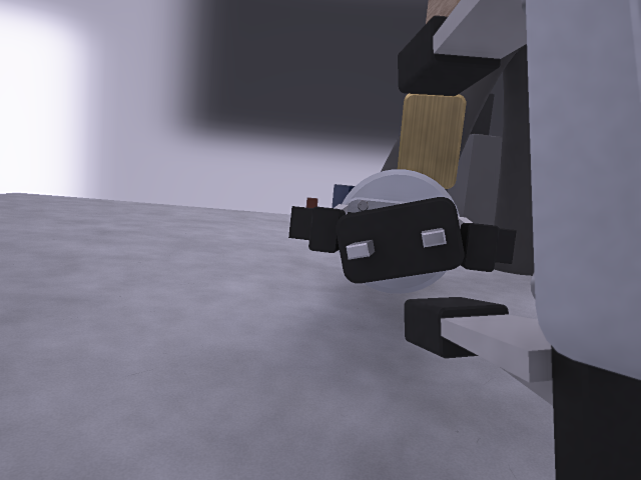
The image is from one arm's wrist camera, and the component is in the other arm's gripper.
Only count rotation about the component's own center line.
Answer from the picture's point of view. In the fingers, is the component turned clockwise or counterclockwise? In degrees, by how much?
17 deg counterclockwise

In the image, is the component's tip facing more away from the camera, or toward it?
Toward

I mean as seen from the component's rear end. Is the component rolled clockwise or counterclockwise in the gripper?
Clockwise
